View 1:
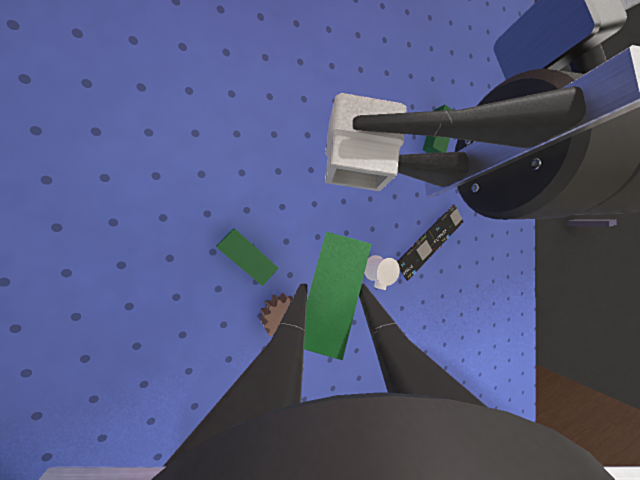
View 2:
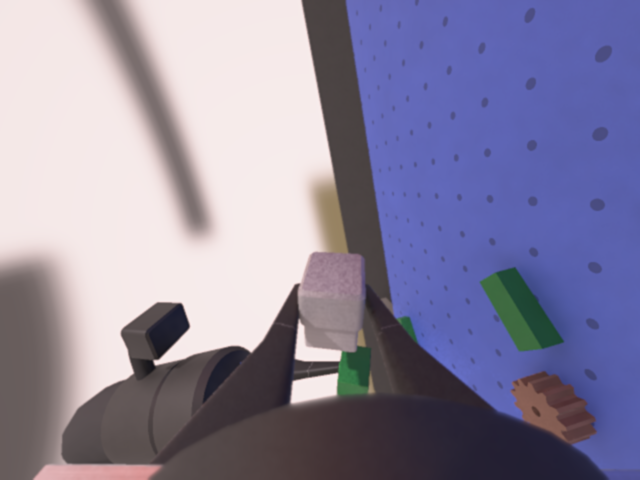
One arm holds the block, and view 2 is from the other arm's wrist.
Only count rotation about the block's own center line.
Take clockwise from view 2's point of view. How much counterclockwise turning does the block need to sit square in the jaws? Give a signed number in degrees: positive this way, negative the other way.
-0.1
